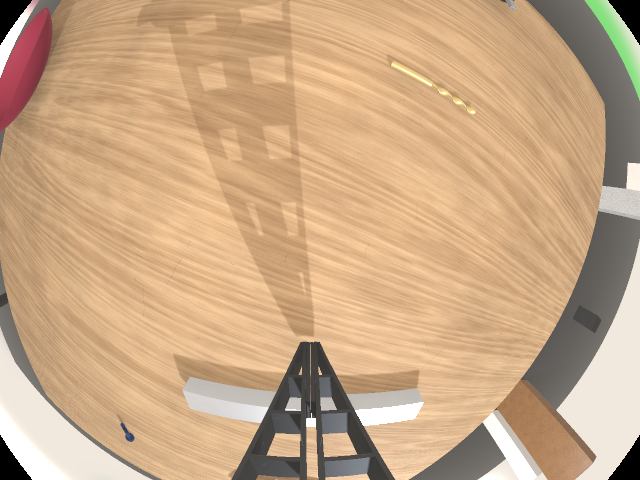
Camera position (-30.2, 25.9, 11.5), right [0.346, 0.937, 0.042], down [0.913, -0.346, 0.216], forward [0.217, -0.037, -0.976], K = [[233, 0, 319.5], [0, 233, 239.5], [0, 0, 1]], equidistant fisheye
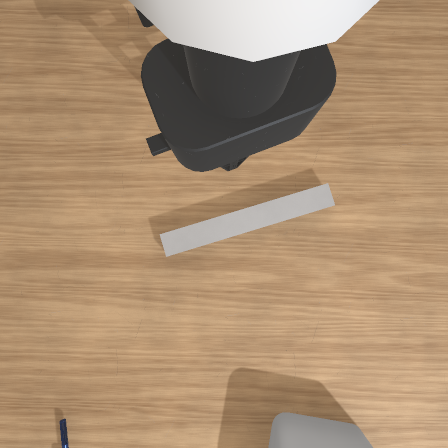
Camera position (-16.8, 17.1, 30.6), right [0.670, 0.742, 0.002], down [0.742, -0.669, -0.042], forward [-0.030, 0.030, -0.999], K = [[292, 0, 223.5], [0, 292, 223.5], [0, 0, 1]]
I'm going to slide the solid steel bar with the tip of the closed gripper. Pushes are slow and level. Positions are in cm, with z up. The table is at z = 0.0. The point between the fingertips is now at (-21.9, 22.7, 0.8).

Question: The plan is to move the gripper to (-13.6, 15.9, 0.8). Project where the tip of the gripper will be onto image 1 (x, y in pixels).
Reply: (271, 435)

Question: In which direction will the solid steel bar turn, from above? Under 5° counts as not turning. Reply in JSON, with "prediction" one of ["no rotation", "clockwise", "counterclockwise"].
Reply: {"prediction": "counterclockwise"}

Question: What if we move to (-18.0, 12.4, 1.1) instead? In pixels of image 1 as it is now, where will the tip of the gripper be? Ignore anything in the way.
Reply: (206, 412)

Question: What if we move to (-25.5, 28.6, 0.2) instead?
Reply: (390, 255)

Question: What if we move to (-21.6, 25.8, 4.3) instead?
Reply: (376, 380)
